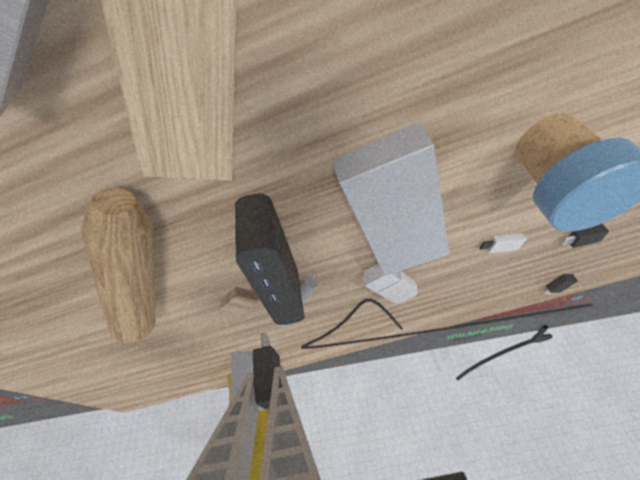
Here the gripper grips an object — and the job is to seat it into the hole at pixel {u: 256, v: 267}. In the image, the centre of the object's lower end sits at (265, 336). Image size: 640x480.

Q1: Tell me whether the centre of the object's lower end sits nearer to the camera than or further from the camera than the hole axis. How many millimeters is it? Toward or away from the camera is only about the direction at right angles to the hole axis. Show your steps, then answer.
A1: Tip at (265, 336), hole at (256, 267)
Gap along the axis ≈ 31.8 mm
Pushed straight in, it lands at (261, 274)
Its miss has a component of 7.6 px further from the camera
Scale that way ≈ 1.14 px/mm
Offset = 7.6 / 1.14 = 6.7 mm
Answer: 6.7 mm further
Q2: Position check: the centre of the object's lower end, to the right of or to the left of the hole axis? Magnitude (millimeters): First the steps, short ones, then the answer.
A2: Tip at (265, 336), hole at (256, 267)
Gap along the axis ≈ 31.8 mm
Pushed straight in, it lands at (261, 274)
Its miss has a component of 3.8 px to the right
Scale that way ≈ 2.09 px/mm
Offset = 3.8 / 2.09 = 1.8 mm
Answer: 1.8 mm right
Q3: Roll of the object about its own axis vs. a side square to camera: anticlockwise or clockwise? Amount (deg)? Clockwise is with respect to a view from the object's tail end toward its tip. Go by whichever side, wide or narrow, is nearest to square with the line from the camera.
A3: 16° anticlockwise
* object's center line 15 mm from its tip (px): (267, 371)
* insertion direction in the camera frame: [-0.15, -0.77, 0.62]
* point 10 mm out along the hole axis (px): (257, 285)
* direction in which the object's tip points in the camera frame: [-0.15, -0.77, 0.62]
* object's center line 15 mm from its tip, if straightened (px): (267, 371)
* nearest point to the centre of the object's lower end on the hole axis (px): (260, 330)
